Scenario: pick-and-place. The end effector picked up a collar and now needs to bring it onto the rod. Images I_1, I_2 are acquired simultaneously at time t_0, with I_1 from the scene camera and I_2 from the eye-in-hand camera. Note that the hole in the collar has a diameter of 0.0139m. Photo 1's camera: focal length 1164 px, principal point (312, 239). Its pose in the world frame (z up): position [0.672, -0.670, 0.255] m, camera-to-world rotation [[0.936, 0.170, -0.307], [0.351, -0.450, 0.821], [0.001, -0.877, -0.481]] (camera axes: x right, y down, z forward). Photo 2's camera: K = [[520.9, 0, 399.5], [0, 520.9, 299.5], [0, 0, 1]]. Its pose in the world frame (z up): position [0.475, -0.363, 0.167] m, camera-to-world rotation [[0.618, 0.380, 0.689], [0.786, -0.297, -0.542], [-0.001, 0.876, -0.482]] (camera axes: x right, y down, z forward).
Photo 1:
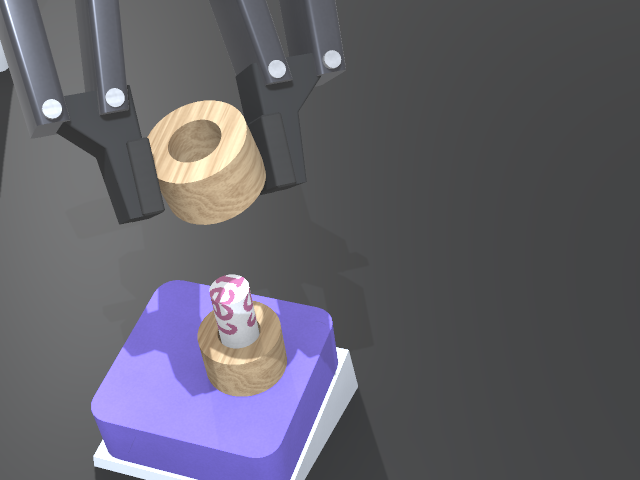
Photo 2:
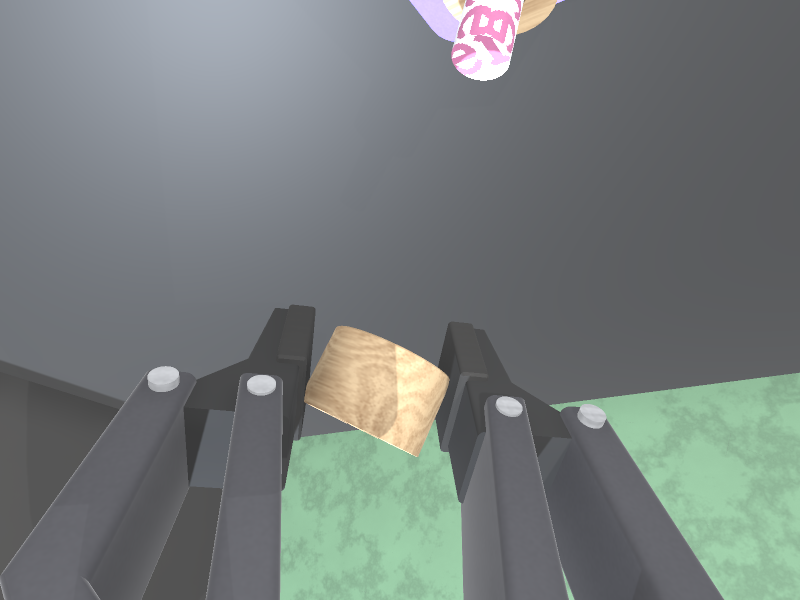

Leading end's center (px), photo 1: (216, 183)
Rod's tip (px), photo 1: (229, 289)
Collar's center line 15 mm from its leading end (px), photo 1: (196, 145)
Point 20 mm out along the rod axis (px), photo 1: (218, 243)
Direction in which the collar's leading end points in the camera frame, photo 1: [0.26, 0.59, 0.76]
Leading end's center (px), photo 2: (393, 354)
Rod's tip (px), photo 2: (480, 58)
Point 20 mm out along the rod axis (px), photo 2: (460, 138)
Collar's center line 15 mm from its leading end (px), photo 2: (361, 420)
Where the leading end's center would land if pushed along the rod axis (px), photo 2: (453, 117)
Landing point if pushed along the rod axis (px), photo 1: (250, 336)

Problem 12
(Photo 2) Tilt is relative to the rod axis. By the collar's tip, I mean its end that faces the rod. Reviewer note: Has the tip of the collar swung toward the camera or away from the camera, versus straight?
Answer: The tip has swung 2° toward the camera.

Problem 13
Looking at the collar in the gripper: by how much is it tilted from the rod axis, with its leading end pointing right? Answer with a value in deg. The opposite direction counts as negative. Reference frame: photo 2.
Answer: +11

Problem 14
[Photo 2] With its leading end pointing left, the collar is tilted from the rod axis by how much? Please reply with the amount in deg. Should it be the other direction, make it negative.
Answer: -11

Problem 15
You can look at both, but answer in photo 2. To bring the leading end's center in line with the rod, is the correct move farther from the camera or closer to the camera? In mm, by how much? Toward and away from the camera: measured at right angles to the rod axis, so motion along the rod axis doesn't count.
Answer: Closer, 20.7 mm

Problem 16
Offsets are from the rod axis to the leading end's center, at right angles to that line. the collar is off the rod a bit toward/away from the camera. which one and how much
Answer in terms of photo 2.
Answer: away, 20.7 mm
